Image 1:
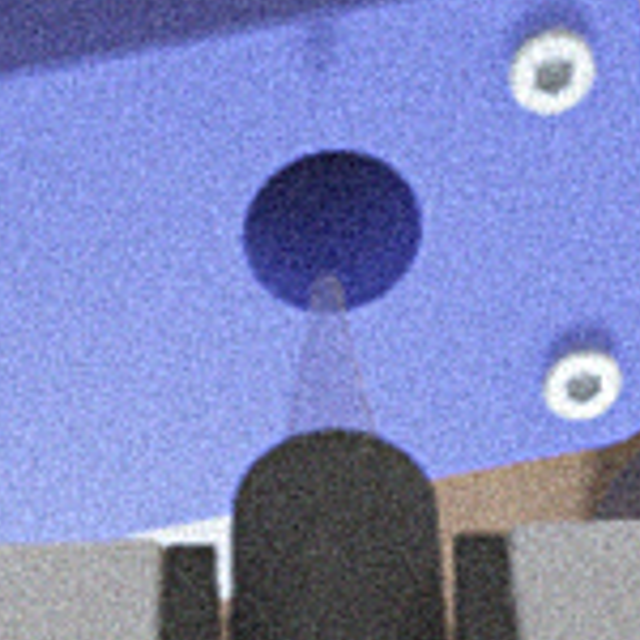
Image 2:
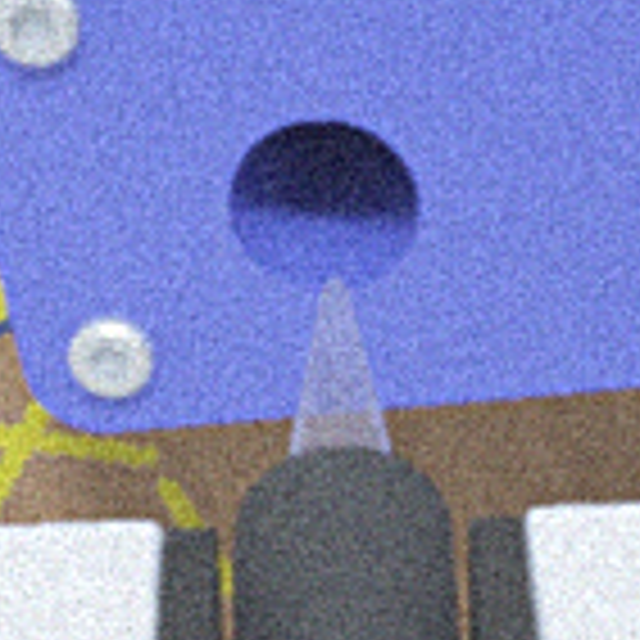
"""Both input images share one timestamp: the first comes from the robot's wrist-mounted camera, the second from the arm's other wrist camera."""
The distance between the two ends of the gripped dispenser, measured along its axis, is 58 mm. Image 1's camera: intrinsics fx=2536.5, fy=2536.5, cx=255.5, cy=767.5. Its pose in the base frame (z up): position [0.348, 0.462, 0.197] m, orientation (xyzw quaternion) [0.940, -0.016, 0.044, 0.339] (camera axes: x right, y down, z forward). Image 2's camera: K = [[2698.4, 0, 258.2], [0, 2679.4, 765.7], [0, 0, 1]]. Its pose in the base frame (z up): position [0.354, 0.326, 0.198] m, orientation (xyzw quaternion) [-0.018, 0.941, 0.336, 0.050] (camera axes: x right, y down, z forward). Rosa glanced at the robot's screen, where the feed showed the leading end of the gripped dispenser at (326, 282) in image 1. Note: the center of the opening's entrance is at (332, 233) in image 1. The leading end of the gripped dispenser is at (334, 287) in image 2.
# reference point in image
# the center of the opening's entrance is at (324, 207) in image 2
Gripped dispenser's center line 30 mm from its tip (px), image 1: (336, 604)
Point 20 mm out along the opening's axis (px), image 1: (378, 418)
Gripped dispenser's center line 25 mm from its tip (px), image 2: (343, 564)
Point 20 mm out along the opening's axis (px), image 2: (287, 401)
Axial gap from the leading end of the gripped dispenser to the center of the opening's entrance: 7.2 mm
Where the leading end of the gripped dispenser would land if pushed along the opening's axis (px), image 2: (346, 222)
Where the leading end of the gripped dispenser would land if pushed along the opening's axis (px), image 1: (311, 220)

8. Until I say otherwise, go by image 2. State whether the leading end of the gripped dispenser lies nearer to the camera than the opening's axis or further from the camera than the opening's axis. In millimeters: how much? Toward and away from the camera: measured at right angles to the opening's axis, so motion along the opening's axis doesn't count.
Further, 0.6 mm

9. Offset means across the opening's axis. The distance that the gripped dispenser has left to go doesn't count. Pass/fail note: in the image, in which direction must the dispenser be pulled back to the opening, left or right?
Left

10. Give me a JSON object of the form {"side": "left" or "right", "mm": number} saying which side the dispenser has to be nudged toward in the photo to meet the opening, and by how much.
{"side": "left", "mm": 1.3}
